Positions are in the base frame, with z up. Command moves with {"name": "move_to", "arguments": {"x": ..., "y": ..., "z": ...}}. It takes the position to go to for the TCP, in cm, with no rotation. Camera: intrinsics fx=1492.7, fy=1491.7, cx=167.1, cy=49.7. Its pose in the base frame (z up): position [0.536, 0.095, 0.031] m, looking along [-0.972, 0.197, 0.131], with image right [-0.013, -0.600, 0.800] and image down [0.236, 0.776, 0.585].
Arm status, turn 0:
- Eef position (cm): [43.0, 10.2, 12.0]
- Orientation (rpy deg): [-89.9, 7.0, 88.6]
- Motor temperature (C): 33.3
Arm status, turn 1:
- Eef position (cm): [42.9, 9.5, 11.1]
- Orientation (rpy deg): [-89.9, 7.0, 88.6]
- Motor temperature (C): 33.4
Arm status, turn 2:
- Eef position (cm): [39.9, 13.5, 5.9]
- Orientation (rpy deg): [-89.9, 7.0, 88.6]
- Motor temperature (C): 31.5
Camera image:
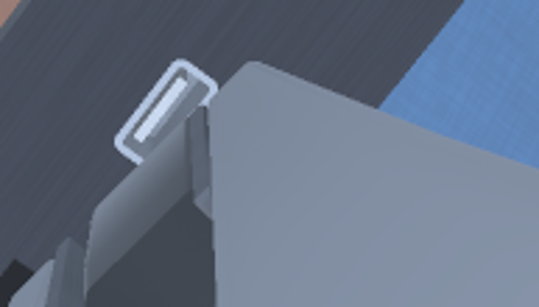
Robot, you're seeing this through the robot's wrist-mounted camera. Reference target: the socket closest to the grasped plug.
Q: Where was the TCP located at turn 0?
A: [43.0, 10.2, 12.0]
